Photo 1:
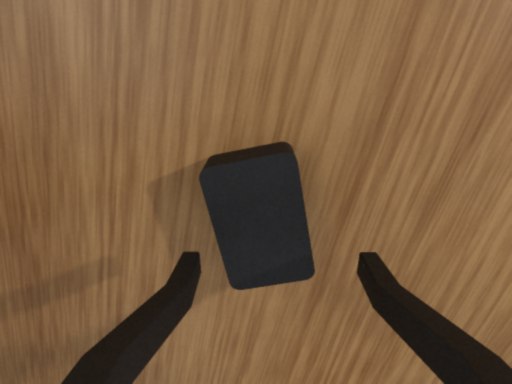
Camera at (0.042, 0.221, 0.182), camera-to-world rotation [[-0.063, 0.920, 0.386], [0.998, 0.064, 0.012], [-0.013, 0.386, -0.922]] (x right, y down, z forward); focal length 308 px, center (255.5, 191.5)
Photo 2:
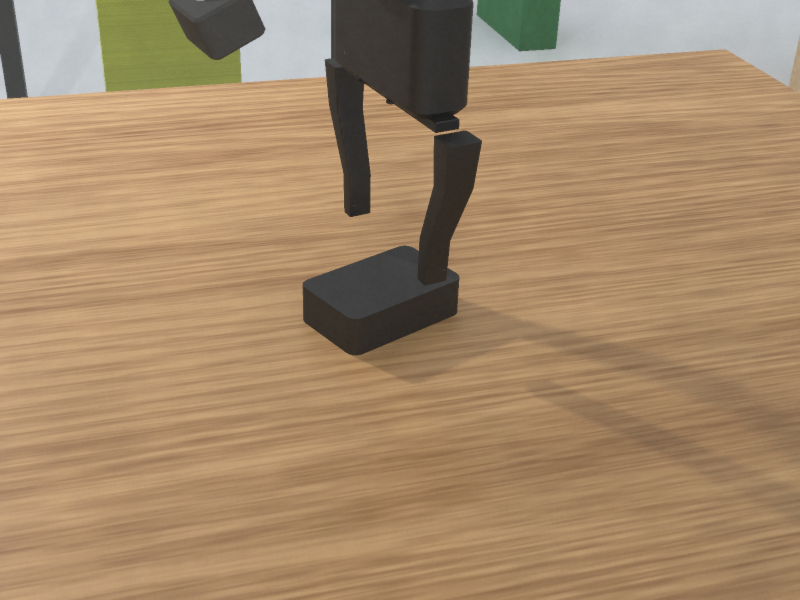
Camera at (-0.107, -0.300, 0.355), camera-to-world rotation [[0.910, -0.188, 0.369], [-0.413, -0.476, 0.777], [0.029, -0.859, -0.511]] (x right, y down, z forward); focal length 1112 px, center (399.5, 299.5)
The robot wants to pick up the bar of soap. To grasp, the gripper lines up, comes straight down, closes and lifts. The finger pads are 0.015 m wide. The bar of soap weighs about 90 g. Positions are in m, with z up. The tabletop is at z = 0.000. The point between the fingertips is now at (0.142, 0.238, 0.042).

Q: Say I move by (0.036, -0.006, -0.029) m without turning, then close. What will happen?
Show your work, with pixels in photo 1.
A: Open fingertips: (199, 280) and (325, 281)
Their height above the table: 0.012 m
Way in: clear.
The fingers overlap it by 0.013 m from their tips.
They only catch its edge, so the first finger pushes it aside.
Answer: A finger catches its edge, and pushes it aside.

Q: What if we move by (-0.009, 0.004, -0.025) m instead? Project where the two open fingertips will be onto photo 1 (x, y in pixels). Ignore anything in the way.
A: (213, 226) and (354, 226)

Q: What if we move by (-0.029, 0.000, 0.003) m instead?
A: (199, 219) and (370, 219)

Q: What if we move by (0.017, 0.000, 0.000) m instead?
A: (200, 286) and (352, 287)

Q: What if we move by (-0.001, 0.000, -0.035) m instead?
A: (210, 229) and (342, 229)

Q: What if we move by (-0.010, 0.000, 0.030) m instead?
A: (188, 284) and (381, 284)

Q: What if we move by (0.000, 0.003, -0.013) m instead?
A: (209, 249) and (356, 249)

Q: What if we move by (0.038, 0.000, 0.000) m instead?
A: (200, 315) and (345, 316)
